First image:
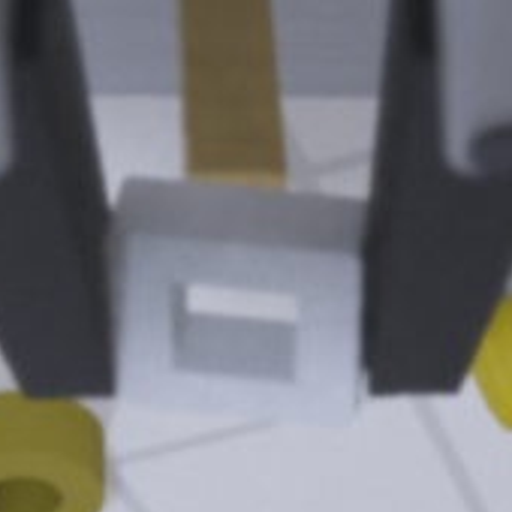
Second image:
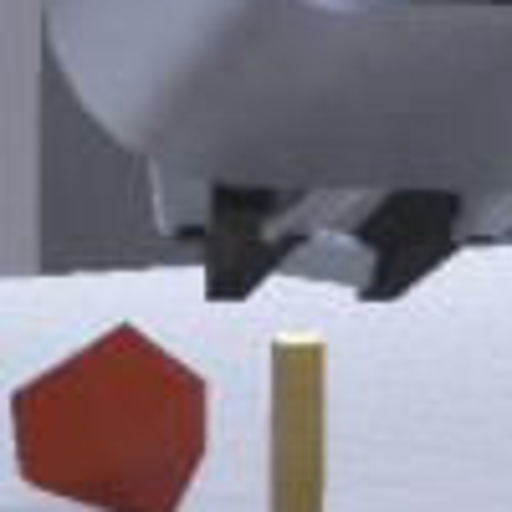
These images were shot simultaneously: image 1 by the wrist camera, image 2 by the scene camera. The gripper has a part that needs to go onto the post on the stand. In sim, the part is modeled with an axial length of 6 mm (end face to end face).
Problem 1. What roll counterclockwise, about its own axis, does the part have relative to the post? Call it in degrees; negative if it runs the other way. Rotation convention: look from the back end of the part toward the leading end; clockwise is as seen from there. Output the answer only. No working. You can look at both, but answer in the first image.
+4

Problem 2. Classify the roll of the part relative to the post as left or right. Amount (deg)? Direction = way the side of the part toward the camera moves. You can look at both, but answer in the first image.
left, 4 deg

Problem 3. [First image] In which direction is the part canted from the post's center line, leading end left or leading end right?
right

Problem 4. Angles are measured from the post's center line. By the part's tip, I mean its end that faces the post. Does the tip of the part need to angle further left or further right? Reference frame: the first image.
Further left

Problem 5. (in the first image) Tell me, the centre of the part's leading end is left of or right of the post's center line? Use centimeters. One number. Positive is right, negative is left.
+0.05

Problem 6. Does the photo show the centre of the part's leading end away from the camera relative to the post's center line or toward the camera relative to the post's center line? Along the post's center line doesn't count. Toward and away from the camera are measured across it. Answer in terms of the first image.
toward

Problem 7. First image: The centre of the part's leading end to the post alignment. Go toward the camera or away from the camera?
away
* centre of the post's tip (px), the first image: [236, 210]
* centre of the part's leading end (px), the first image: [247, 273]
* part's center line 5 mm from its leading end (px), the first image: [235, 325]
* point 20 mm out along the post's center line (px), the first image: [250, 414]
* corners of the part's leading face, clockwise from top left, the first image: [121, 171], [371, 195], [364, 369], [134, 345]
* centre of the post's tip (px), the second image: [298, 337]
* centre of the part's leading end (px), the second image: [303, 273]
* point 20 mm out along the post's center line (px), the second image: [301, 203]
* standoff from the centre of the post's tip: 1.02 cm
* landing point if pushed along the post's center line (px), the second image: [302, 342]
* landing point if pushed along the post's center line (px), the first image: [240, 175]

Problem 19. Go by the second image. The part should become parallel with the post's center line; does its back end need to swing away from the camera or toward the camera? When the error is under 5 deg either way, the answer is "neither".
neither

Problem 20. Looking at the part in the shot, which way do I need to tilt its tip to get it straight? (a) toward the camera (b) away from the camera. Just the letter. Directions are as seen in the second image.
b
